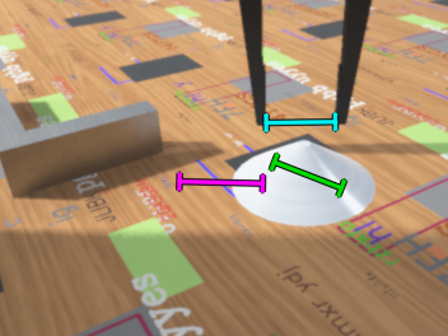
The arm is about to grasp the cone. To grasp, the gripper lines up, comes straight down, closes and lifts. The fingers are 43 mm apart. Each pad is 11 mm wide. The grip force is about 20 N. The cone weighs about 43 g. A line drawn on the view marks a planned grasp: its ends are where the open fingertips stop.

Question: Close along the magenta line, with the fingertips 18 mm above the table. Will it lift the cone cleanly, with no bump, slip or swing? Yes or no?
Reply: No
